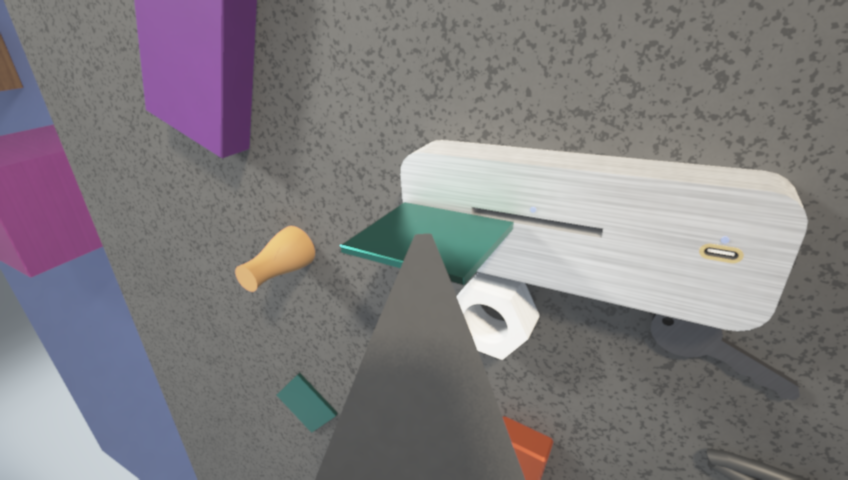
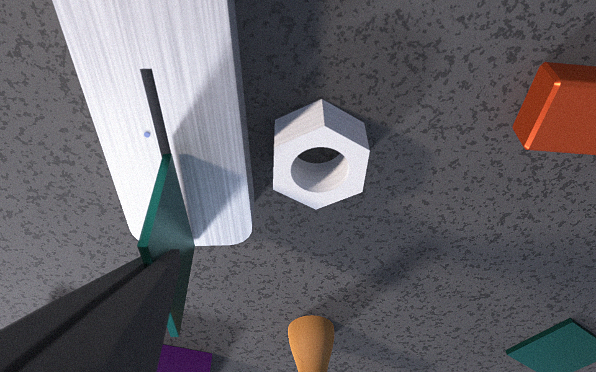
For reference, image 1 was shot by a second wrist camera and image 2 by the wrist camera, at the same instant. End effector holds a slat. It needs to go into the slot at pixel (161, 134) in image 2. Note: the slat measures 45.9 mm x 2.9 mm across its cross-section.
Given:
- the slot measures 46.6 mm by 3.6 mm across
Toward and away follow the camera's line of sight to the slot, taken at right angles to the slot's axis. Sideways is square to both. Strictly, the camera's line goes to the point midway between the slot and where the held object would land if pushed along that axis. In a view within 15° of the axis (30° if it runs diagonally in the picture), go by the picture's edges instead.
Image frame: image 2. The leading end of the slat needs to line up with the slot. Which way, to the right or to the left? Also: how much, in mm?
Left, 12.1 mm
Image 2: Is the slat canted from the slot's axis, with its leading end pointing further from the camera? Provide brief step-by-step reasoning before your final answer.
If it were straight, the slat would be seen about 44° from end-on
It's seen about 46° from end-on
Its rear end leans 46 - 44 = 2° further from the camera, so its leading end points nearer to the camera
Answer: No
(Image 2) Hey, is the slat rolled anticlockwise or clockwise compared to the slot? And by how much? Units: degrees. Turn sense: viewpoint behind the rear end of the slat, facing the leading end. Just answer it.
0°
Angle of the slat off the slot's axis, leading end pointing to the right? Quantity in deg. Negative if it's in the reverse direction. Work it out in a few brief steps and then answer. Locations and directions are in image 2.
Leading end at (180, 203)
20 mm back along its center line: (171, 245)
If it were straight, that would be at (170, 244)
The difference has a component of 0.6 px to the right
At about 3.11 px/mm, that's 0.6 / 3.11 = 0.2 mm
Its rear end leans asin(0.2 / 20) = 1° that way, so its leading end points to the left
Answer: -1
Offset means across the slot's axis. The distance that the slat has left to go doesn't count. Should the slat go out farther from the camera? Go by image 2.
No
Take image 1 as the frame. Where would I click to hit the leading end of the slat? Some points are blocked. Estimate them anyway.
(455, 214)
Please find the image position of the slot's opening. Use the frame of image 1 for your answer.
(532, 221)
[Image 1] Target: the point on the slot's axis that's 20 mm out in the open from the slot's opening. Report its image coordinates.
(513, 247)
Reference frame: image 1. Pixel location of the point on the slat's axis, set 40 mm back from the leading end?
(397, 264)
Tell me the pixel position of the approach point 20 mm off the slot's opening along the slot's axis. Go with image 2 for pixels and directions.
(148, 172)
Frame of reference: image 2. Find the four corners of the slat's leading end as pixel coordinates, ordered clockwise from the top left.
(163, 153), (171, 153), (195, 245), (187, 245)
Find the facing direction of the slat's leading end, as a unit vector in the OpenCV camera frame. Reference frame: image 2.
[-0.01, -0.68, 0.73]
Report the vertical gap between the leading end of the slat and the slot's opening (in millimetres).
1.9 mm
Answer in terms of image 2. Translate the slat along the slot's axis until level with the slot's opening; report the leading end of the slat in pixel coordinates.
(181, 199)
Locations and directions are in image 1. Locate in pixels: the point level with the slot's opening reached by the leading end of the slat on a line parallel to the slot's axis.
(458, 212)
